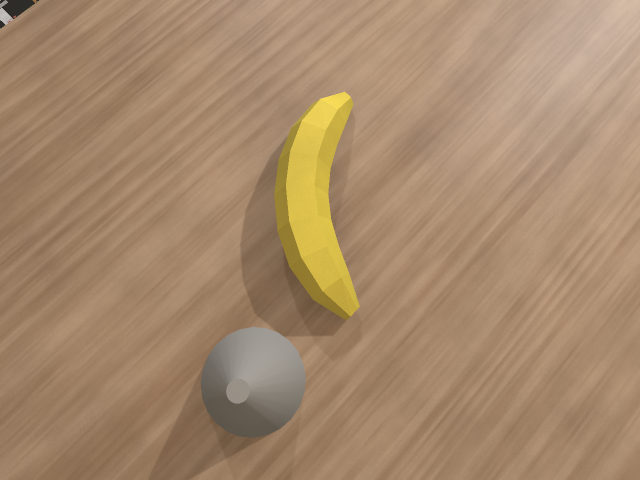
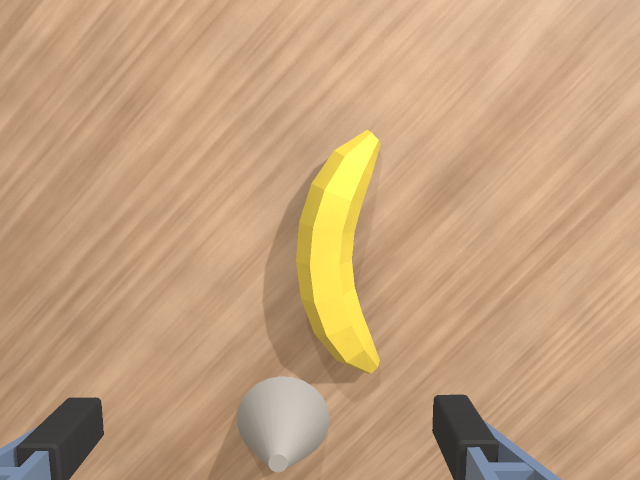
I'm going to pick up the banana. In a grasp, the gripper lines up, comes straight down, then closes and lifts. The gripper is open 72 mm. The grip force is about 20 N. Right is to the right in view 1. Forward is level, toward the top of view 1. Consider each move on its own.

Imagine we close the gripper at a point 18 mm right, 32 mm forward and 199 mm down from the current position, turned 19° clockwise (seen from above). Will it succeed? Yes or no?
Yes

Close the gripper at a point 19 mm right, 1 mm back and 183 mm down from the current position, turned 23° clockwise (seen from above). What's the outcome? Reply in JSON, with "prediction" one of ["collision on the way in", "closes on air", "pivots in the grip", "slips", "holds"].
{"prediction": "slips"}

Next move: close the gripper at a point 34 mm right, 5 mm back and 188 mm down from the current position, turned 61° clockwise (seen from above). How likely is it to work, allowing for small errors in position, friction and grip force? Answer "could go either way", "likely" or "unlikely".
unlikely

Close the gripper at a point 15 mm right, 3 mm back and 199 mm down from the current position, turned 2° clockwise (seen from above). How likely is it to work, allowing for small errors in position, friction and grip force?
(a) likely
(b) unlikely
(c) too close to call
a

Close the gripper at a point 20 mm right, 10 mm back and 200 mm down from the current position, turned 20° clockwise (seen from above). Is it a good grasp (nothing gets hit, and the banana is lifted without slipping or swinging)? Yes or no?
Yes

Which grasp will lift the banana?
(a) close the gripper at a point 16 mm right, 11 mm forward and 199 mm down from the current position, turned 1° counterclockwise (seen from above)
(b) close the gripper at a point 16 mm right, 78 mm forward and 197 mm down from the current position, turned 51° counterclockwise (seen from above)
(a)
